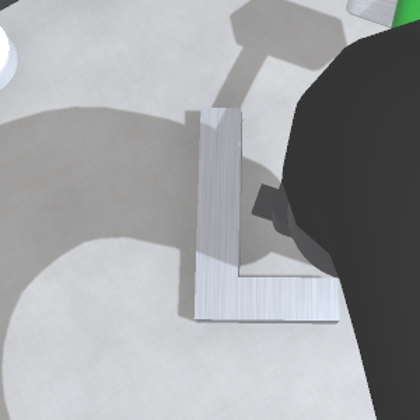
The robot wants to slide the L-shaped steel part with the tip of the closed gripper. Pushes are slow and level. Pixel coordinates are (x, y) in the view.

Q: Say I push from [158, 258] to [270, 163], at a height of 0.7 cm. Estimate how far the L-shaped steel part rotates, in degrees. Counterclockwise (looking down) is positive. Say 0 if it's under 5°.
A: -33
